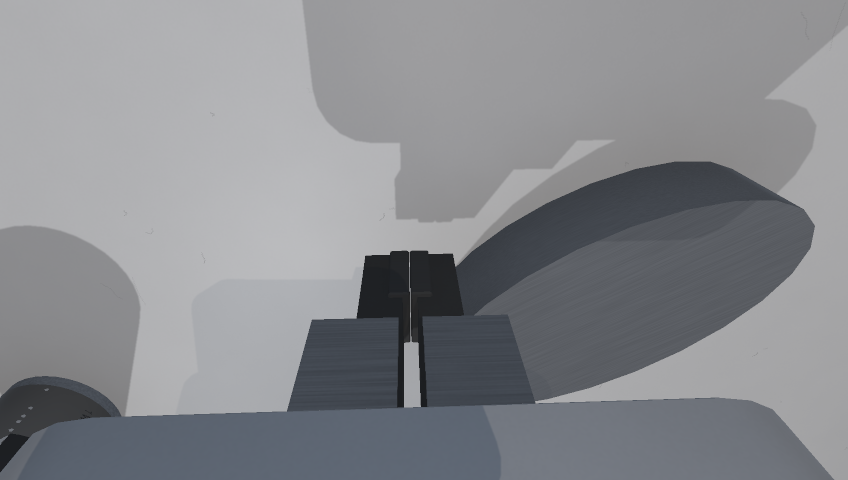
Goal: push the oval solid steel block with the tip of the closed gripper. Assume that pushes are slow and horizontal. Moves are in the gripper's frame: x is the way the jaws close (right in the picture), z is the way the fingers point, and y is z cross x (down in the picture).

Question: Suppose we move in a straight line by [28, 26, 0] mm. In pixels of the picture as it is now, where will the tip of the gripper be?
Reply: [486, 329]

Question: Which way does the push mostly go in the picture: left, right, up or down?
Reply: right

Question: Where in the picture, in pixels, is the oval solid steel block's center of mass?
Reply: [590, 286]

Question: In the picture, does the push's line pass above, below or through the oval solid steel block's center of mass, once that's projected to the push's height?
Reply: Below it

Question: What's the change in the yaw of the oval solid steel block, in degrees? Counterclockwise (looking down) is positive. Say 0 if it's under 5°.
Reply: 19
